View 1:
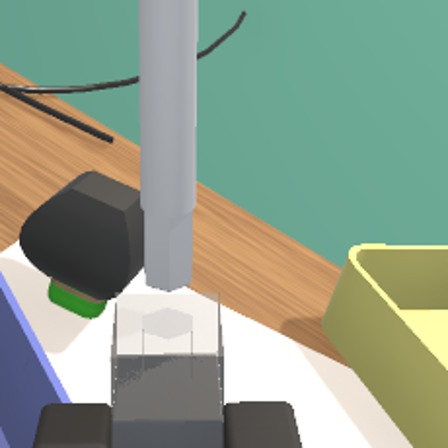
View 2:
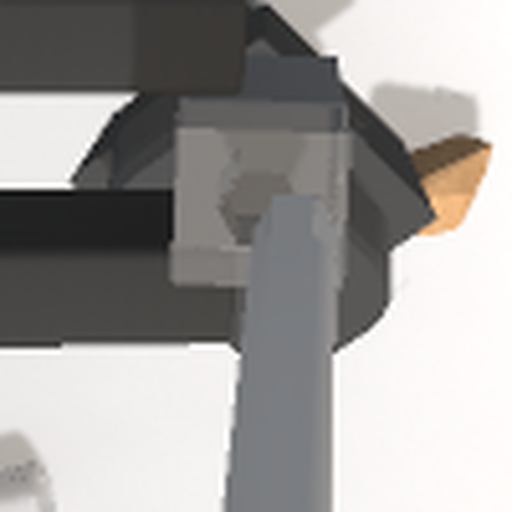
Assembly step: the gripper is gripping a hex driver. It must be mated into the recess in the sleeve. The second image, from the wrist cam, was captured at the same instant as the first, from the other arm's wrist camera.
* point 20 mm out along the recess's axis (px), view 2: x=266, y=296

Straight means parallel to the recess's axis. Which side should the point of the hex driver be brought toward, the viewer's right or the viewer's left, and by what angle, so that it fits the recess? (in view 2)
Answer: The viewer's left, 3°

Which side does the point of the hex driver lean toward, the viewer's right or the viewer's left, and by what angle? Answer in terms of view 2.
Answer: The viewer's right, 3°
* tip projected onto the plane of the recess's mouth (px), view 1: x=168, y=311
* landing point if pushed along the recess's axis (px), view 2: x=293, y=210

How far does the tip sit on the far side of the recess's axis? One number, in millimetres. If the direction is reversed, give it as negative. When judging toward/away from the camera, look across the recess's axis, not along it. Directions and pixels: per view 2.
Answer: 0.4

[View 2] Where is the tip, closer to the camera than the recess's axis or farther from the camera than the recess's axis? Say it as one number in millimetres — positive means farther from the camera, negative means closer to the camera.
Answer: 0.4
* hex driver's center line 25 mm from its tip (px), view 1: x=168, y=81
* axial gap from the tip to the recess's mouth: 4.3 mm
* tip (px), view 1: x=168, y=279
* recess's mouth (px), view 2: x=260, y=209
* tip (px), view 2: x=294, y=228

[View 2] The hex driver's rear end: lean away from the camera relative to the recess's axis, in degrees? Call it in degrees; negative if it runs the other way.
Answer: 0
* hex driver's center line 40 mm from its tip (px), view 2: x=282, y=431
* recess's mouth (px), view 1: x=167, y=323
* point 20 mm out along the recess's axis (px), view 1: x=167, y=164
